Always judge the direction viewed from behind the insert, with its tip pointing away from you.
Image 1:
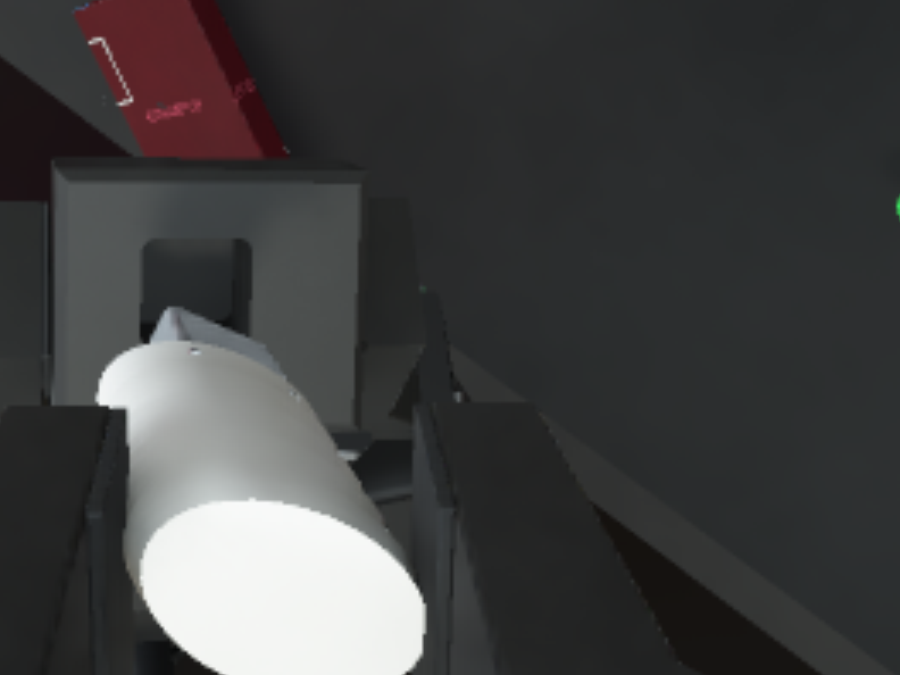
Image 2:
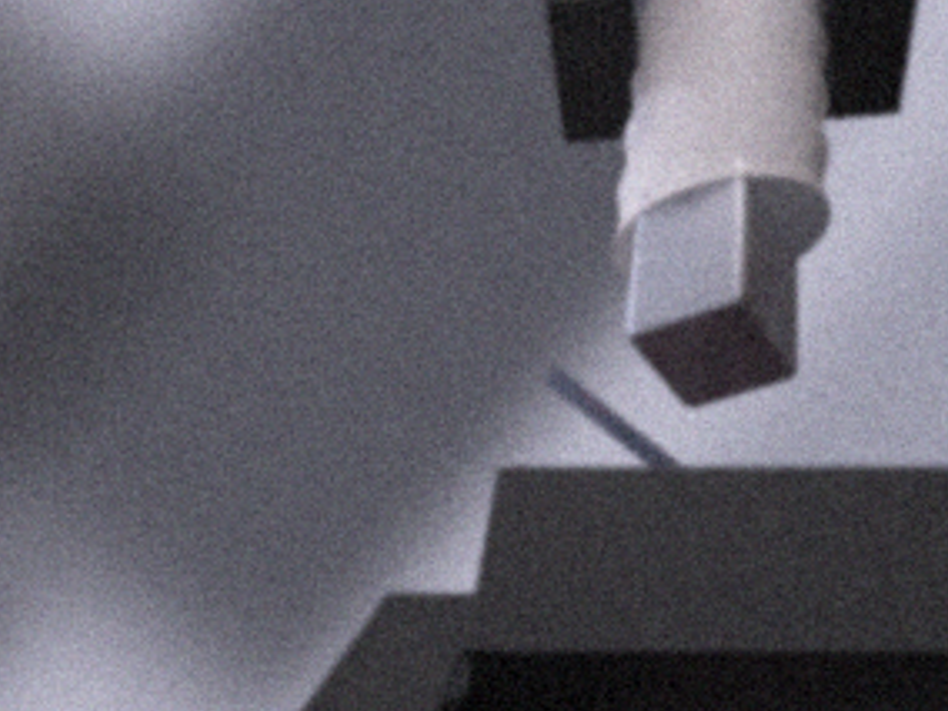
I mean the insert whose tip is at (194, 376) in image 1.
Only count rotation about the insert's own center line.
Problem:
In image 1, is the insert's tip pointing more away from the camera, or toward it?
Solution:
away

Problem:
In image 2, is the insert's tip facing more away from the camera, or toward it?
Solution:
toward

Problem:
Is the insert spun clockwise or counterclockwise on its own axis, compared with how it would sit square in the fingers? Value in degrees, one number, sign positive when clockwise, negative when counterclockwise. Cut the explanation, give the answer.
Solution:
26.8

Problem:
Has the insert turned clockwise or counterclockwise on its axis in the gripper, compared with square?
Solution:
clockwise
